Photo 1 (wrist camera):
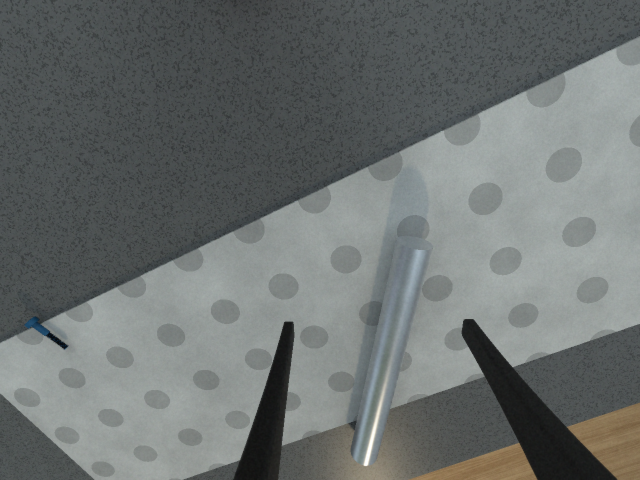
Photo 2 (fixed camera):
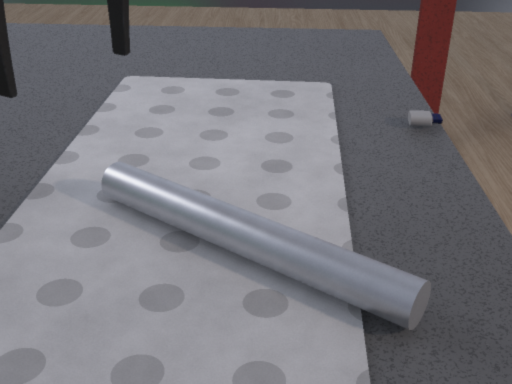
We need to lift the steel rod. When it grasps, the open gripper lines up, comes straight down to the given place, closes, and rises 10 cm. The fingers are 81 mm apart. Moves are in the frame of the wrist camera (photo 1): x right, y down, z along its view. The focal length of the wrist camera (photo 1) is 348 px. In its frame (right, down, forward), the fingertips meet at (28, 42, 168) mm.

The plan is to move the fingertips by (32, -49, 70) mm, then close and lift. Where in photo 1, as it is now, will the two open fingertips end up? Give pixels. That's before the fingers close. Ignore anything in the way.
(348, 230) and (467, 228)

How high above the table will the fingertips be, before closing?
12 mm

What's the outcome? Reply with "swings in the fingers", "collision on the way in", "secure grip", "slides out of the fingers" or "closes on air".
closes on air
